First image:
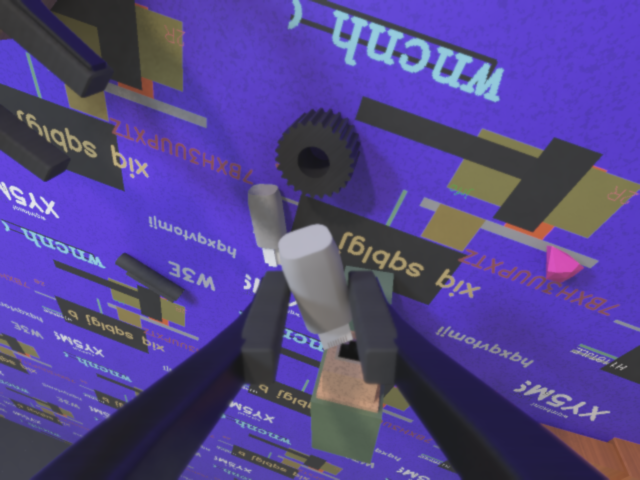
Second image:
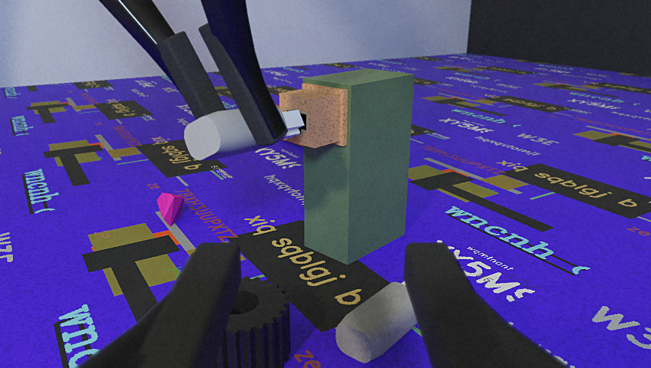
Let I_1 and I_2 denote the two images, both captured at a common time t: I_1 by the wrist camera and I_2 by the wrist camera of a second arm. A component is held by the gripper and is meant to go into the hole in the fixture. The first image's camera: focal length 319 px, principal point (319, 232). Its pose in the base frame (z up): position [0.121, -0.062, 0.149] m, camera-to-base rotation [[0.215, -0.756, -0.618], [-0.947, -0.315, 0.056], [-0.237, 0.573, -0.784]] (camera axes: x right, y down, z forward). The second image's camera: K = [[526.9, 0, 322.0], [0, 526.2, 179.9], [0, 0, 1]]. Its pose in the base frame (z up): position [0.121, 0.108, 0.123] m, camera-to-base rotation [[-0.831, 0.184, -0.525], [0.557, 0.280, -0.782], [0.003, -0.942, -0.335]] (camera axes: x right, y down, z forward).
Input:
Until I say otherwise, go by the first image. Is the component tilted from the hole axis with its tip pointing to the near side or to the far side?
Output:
Far side
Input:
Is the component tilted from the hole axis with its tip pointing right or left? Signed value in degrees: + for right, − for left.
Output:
12
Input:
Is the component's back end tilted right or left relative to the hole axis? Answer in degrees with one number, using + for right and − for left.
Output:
-12
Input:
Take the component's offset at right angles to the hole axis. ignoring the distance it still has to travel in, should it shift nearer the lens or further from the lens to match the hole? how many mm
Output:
further from the lens, 1.1 mm
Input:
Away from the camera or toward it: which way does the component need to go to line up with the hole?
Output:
away
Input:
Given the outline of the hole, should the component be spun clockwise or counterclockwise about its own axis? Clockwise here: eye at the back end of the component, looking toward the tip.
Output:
Clockwise
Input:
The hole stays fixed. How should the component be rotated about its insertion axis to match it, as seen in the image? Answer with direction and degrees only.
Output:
clockwise 29 degrees
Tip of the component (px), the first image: (335, 337)
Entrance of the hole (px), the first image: (353, 352)
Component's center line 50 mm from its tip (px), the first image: (305, 242)
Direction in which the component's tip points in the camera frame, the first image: [0.21, 0.76, 0.61]
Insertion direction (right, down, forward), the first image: [0.00, 0.81, 0.59]
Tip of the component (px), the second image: (291, 122)
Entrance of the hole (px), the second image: (296, 120)
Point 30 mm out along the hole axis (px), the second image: (240, 132)
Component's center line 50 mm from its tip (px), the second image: (203, 138)
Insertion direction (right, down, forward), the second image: [0.69, -0.24, 0.68]
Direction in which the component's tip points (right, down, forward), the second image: [0.53, -0.19, 0.83]
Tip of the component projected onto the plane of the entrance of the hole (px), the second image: (308, 118)
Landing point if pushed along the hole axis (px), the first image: (335, 352)
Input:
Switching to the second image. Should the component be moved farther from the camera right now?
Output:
Yes
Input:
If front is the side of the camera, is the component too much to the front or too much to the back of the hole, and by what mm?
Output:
Too much to the front, 7.6 mm.
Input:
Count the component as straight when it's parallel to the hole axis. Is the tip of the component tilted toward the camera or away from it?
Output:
away
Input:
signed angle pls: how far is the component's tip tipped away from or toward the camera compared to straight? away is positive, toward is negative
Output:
+13°
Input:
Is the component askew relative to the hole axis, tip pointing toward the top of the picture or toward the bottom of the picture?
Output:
Down
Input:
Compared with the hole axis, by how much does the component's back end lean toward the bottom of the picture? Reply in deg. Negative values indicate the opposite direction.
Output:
-2
